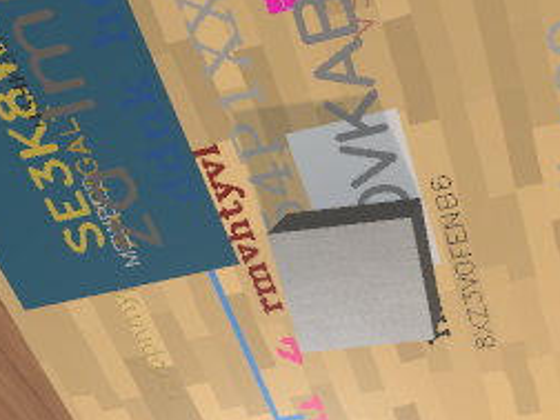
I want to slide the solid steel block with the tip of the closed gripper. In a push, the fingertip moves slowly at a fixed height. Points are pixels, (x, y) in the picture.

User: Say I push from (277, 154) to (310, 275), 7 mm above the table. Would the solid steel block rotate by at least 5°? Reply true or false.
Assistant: true
